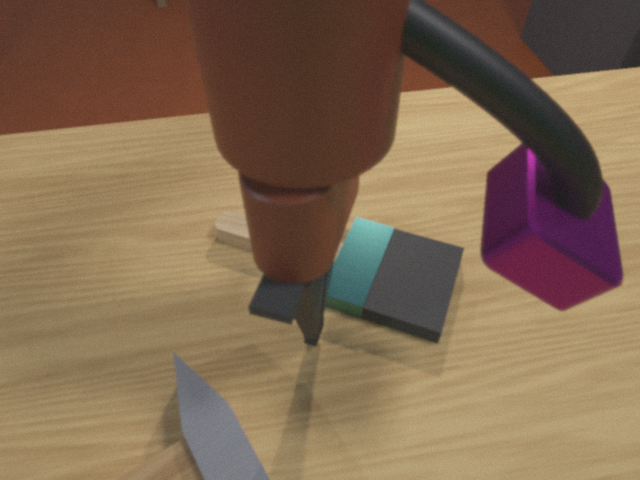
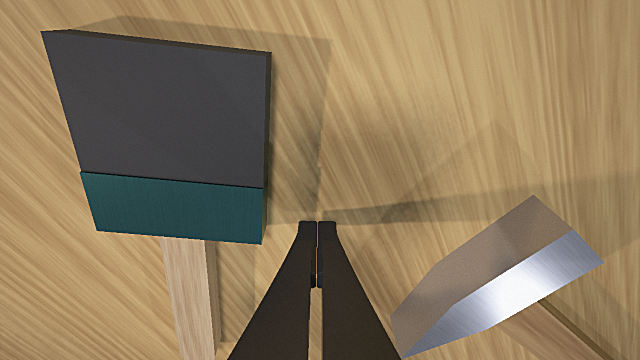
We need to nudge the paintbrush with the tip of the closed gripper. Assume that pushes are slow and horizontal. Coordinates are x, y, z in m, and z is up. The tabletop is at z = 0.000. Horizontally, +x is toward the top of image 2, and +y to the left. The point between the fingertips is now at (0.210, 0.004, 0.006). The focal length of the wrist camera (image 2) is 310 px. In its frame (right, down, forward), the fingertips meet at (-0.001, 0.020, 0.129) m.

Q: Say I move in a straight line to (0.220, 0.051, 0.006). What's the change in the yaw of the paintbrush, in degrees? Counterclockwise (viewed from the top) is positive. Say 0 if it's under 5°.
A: 0

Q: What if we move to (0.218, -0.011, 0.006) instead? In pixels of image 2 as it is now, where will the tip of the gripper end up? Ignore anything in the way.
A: (354, 211)

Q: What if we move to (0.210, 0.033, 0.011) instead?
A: (243, 235)
